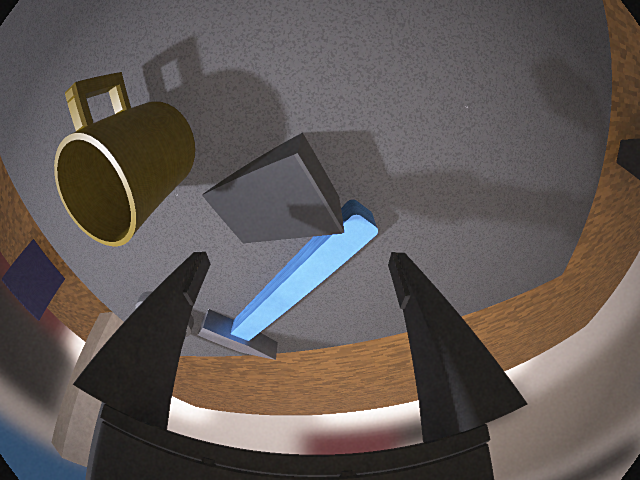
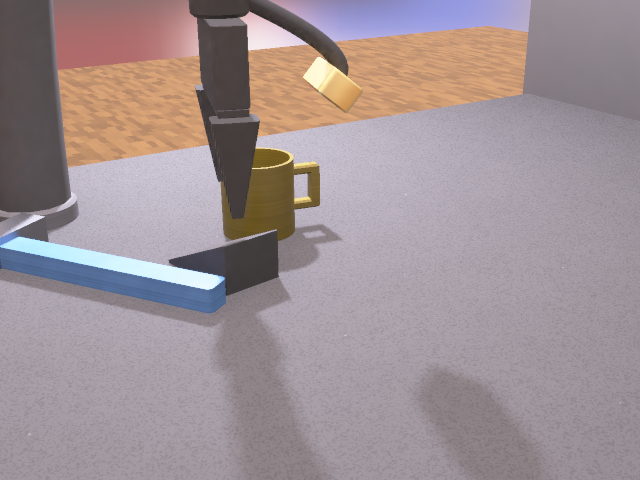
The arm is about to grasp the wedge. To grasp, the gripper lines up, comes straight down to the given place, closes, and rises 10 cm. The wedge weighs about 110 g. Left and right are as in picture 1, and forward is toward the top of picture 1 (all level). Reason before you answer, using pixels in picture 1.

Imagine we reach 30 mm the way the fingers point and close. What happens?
Open fingertips: (225, 222) and (377, 222)
Their height above the table: 47 mm
Way in: clear.
Between the pads: nothing. They close 3 mm short of it.
Answer: The fingers miss it, and close on air.
